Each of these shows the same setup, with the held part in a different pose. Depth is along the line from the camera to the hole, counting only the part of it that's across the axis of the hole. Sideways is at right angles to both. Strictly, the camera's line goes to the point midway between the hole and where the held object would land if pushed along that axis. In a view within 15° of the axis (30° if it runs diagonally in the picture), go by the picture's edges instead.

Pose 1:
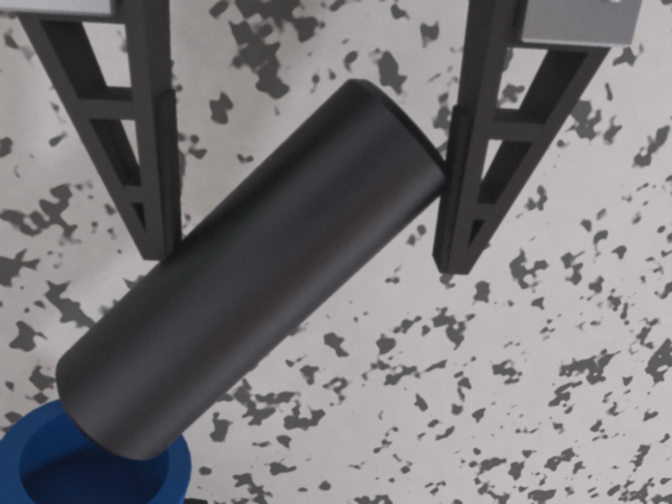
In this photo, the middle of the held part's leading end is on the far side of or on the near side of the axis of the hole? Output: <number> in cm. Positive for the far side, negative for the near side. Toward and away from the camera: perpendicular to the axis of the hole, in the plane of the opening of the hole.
-0.07

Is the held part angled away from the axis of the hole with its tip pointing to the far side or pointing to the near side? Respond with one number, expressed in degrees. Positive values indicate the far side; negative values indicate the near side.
-9.5

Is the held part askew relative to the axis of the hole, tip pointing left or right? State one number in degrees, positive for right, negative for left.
-31.5

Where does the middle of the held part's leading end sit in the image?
(107, 408)

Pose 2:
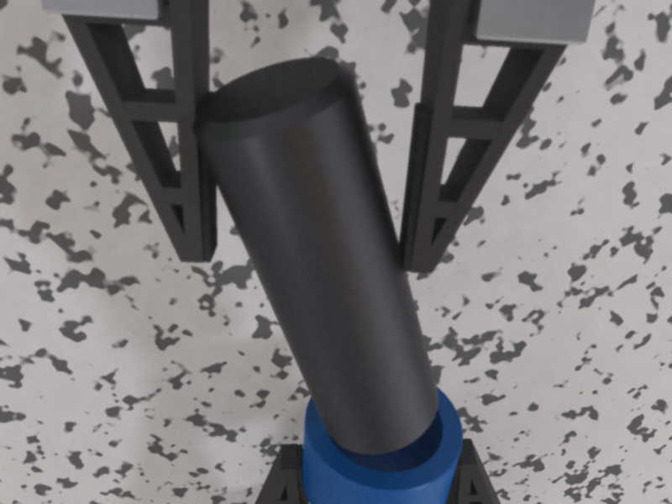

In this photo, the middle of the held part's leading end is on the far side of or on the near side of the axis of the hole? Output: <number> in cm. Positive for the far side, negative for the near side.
-0.59

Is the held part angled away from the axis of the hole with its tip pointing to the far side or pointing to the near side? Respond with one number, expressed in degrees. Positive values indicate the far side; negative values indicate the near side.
4.7

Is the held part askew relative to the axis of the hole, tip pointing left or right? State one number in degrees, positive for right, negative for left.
18.7

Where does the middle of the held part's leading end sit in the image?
(381, 408)

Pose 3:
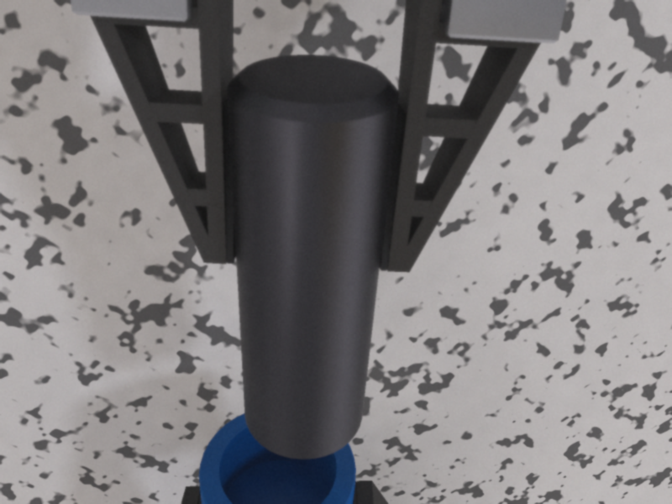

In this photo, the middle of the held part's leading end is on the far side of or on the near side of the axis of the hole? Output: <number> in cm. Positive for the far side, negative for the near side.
-0.08

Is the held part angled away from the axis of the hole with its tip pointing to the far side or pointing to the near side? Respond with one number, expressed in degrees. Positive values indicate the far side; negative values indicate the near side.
-0.1

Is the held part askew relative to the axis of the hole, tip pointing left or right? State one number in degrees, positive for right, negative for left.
0.6

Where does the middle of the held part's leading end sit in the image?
(303, 414)

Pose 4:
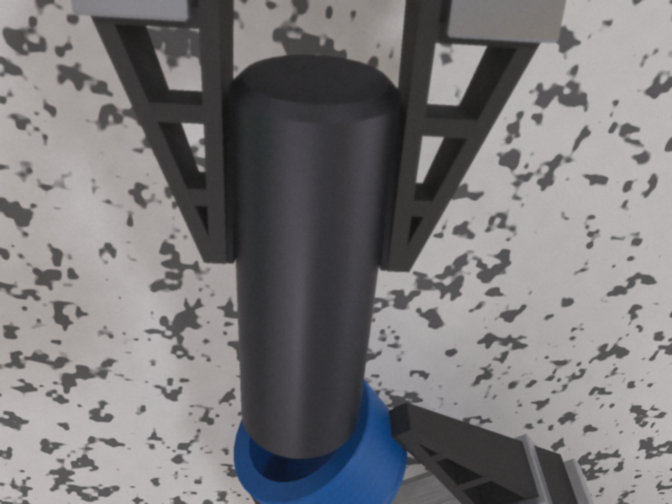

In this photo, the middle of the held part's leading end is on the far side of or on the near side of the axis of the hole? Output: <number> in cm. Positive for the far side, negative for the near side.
-0.69

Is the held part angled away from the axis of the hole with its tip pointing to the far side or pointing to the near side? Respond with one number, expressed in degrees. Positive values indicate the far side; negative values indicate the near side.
16.1

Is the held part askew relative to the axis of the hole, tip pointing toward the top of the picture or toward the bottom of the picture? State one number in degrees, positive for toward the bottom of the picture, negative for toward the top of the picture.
28.5

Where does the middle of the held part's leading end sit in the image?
(300, 413)

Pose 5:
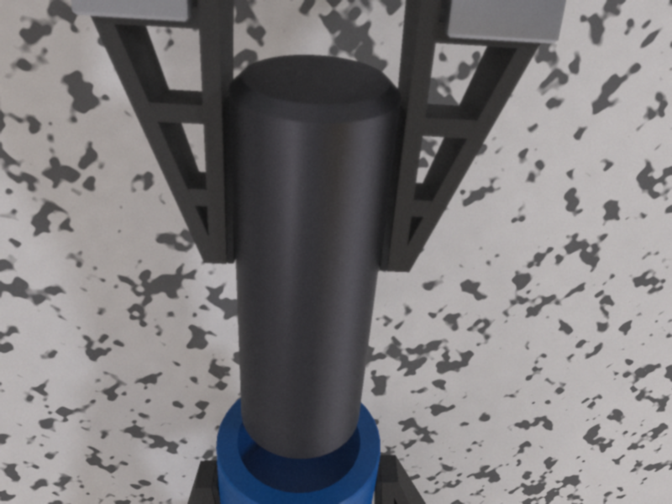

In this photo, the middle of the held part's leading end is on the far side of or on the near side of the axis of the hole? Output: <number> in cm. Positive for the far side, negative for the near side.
0.00

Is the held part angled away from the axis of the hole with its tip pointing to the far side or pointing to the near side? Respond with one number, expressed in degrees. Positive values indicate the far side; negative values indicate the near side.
0.0

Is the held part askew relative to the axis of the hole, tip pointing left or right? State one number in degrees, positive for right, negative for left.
0.0

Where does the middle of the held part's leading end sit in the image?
(300, 413)

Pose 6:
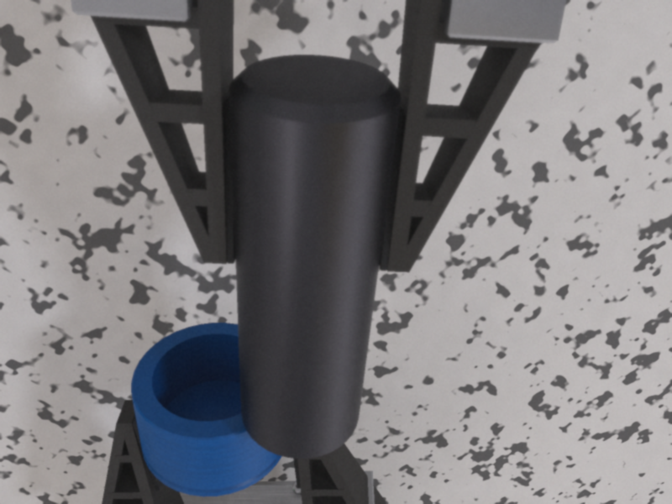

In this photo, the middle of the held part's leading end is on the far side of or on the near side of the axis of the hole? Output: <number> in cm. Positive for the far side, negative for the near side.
-1.62

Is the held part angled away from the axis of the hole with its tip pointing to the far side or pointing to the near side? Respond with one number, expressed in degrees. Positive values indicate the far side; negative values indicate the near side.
0.0

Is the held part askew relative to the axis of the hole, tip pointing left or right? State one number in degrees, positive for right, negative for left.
0.0

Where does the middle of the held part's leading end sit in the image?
(300, 413)

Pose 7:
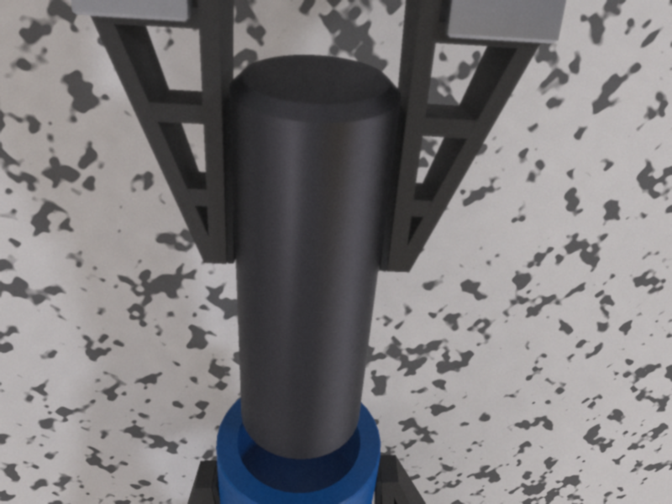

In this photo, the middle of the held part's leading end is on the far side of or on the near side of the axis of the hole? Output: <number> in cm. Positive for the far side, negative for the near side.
0.00

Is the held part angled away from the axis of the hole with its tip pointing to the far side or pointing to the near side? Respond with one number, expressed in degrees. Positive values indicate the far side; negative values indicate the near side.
-0.1

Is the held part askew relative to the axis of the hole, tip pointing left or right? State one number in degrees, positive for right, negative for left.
0.0

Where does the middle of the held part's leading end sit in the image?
(300, 414)

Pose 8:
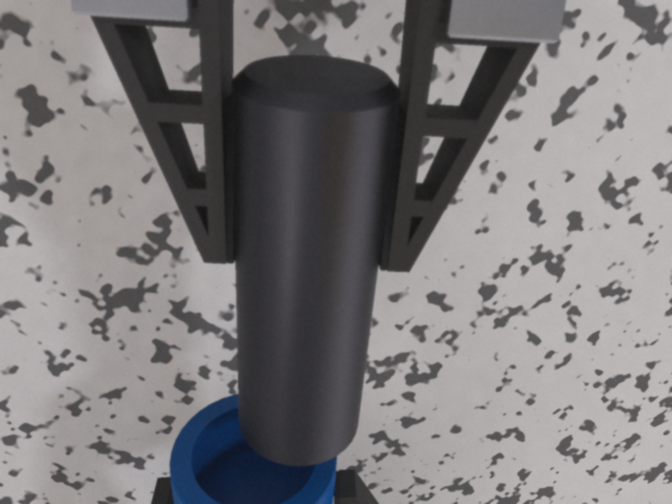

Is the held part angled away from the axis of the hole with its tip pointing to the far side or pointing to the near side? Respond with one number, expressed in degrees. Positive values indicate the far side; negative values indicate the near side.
-2.3

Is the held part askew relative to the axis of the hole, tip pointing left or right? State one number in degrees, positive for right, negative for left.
-0.3

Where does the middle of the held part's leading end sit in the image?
(298, 422)
